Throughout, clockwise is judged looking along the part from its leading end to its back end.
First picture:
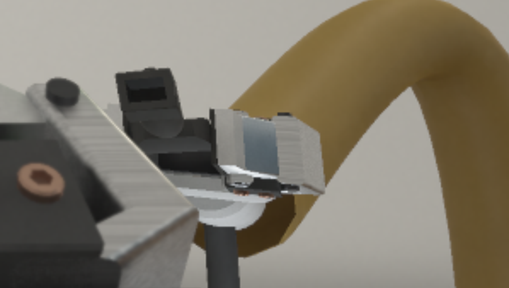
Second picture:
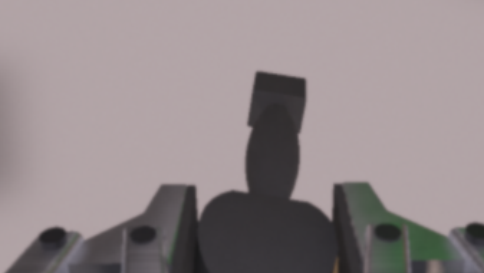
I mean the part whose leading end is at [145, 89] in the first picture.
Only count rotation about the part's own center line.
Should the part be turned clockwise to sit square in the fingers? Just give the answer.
yes

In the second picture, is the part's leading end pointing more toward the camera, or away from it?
away
